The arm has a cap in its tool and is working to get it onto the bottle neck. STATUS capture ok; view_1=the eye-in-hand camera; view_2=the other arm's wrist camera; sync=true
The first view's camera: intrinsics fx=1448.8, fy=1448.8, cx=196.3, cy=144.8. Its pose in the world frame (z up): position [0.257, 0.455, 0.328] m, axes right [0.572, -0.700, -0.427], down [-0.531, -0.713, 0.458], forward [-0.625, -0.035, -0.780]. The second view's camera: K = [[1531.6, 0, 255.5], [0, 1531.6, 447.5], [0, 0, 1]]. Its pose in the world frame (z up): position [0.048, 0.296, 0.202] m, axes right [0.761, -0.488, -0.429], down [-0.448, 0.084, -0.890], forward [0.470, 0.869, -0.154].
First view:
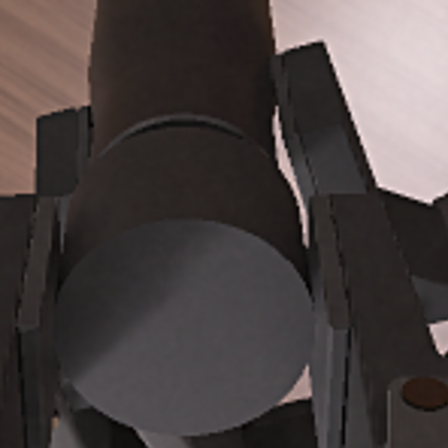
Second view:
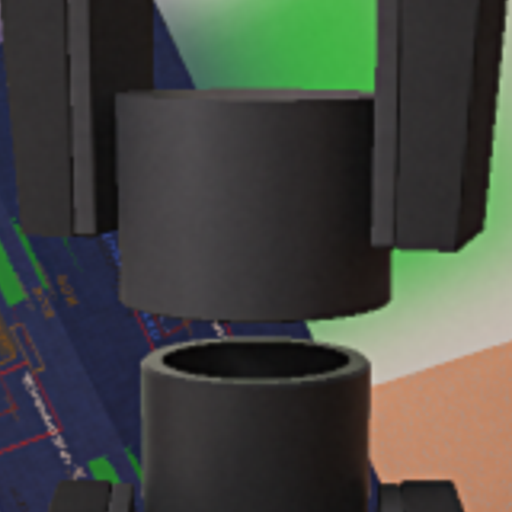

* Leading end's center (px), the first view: (183, 230)
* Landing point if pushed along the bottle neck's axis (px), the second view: (256, 358)
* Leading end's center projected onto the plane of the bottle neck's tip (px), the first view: (183, 203)
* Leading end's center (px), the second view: (256, 298)
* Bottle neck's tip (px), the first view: (183, 203)
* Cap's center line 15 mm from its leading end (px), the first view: (183, 296)
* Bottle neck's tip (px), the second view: (255, 358)
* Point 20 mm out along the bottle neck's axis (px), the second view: (255, 177)
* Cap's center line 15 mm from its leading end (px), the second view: (256, 161)
